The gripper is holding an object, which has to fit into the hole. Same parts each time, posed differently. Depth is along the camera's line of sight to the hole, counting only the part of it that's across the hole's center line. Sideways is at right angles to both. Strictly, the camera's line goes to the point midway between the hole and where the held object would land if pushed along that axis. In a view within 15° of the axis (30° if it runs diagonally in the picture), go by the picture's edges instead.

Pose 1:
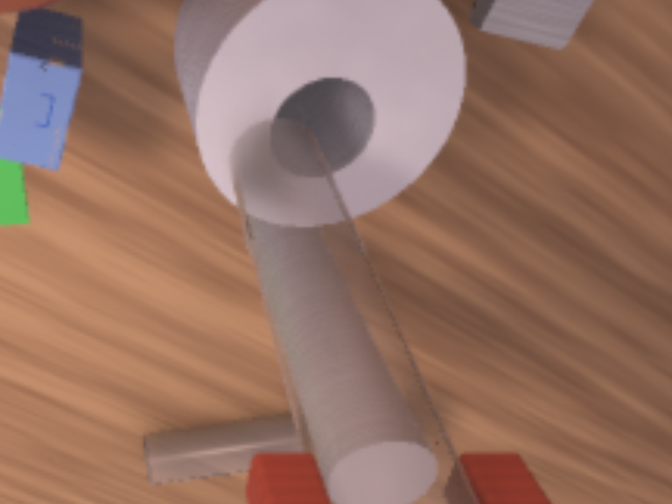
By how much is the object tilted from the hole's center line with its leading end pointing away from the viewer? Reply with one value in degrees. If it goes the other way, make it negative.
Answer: -4
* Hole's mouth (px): (322, 129)

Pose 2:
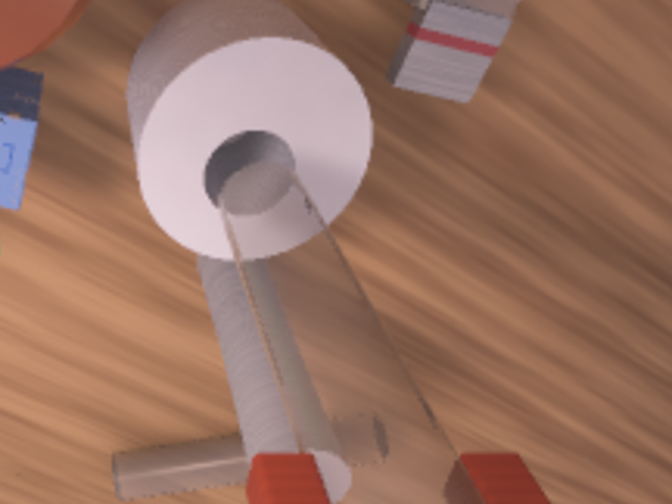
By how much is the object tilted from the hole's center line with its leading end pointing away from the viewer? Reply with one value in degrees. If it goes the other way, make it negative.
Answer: 0
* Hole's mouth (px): (249, 174)

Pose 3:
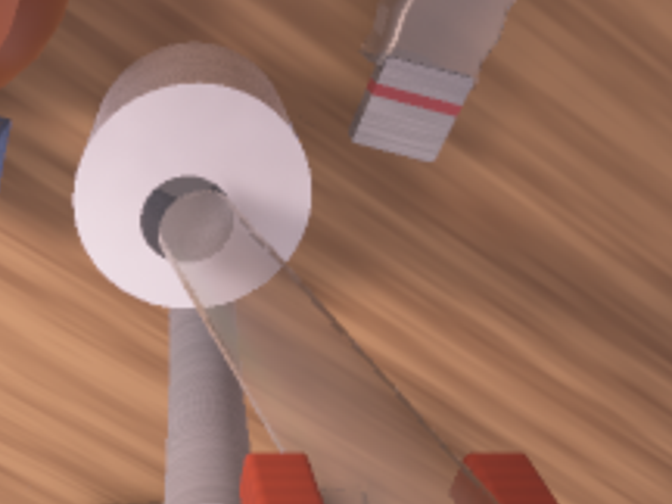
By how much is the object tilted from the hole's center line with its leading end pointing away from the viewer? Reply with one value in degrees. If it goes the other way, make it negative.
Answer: -2
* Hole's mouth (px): (186, 221)

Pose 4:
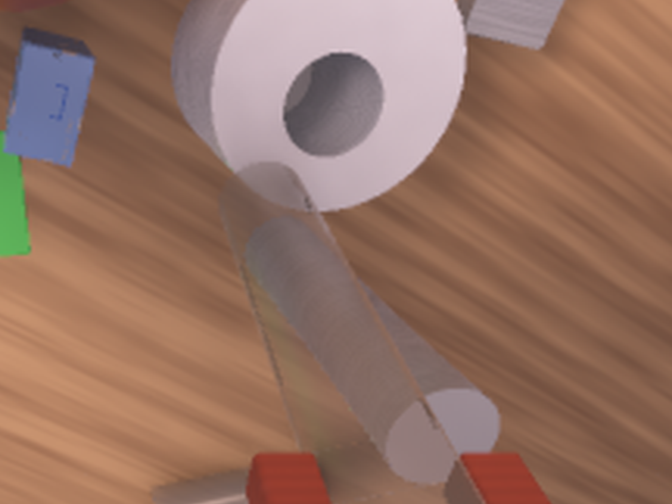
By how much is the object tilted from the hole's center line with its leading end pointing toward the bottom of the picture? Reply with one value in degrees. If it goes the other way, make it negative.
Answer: -9
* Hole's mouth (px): (333, 106)

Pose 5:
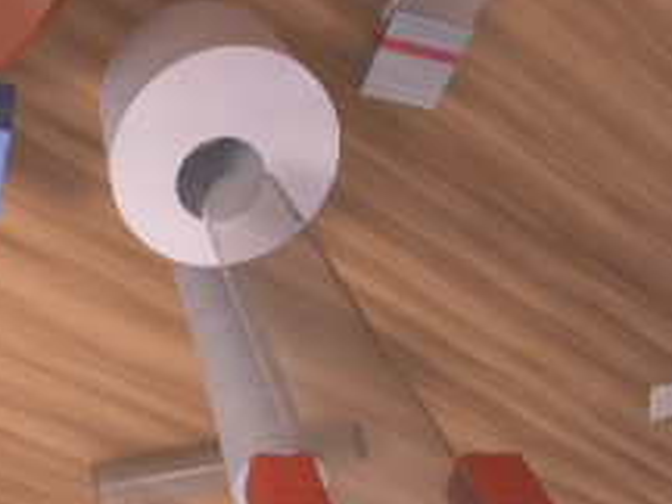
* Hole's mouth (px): (220, 181)
